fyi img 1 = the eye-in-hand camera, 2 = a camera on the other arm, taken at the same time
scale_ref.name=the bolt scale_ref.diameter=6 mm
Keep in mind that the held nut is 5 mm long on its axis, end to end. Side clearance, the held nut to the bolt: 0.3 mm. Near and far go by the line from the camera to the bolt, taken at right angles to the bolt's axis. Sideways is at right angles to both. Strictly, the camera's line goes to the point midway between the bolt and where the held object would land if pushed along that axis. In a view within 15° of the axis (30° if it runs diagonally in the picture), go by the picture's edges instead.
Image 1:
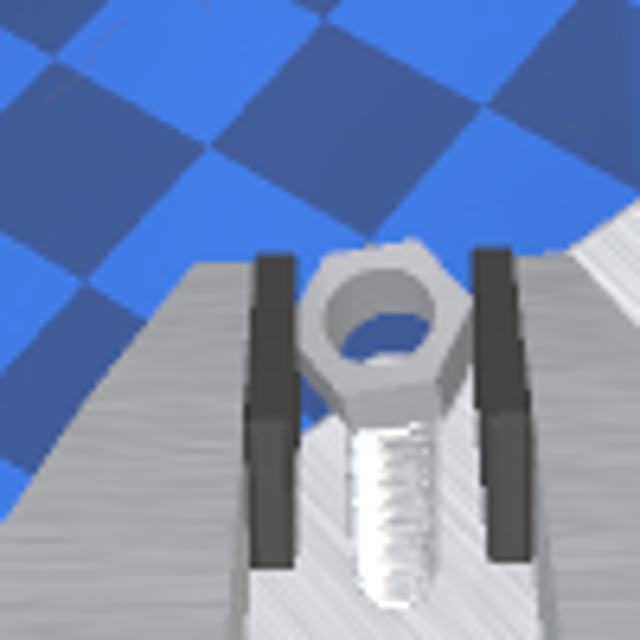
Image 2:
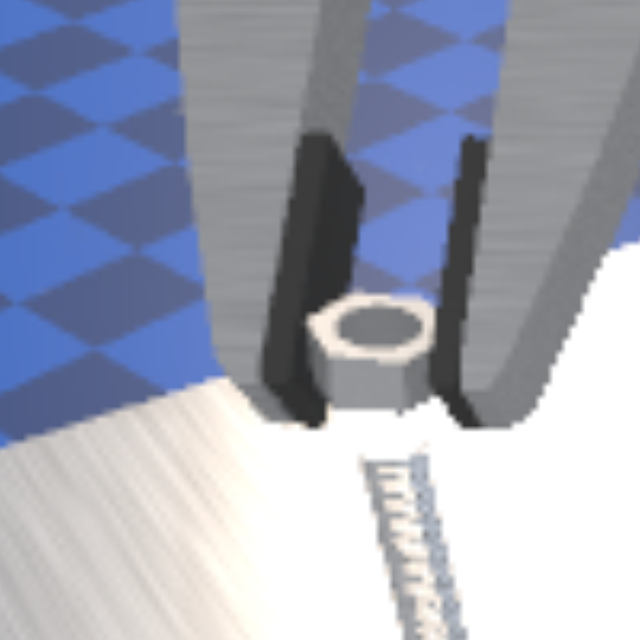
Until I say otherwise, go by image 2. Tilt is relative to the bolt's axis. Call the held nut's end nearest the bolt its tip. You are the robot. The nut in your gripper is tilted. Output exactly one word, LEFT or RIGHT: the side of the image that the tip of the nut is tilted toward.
LEFT
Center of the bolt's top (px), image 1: (391, 392)
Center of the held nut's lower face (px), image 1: (392, 359)
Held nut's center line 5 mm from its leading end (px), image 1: (379, 317)
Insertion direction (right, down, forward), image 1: [0.02, 0.58, 0.82]
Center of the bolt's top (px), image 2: (391, 441)
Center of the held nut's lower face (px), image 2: (381, 381)
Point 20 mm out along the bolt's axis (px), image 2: (341, 224)
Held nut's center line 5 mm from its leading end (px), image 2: (379, 327)
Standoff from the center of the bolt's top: 5 mm
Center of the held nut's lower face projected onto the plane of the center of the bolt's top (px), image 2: (394, 435)
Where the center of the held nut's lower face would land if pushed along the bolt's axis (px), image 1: (393, 405)
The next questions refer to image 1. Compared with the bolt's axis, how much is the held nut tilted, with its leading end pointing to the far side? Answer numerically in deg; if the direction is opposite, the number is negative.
2
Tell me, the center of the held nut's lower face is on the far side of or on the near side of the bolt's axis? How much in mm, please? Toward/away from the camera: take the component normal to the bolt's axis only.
1 mm to the near side
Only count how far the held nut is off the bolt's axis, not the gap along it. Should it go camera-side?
No.
